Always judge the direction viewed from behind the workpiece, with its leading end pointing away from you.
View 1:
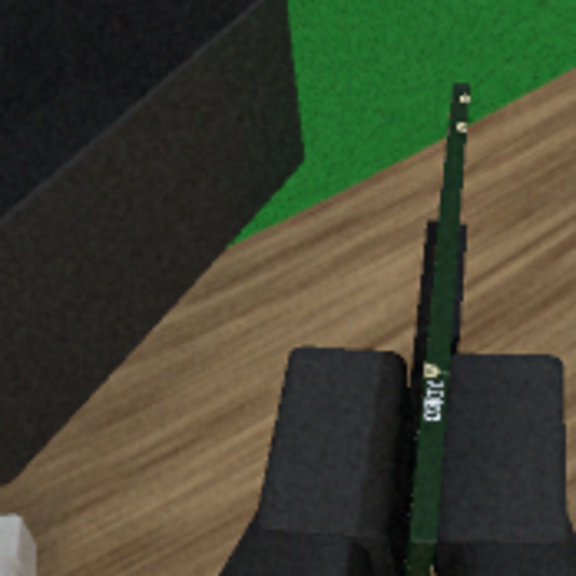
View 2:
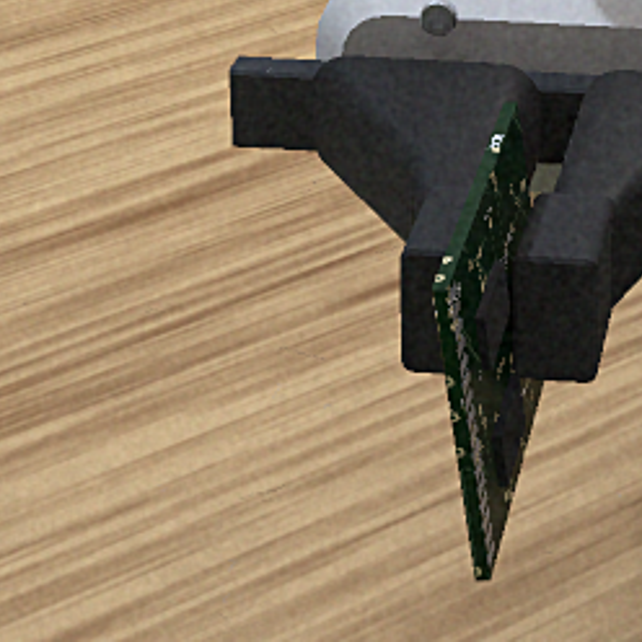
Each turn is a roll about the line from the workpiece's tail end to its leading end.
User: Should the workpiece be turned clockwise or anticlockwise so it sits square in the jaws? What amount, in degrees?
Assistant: Anticlockwise, 7°
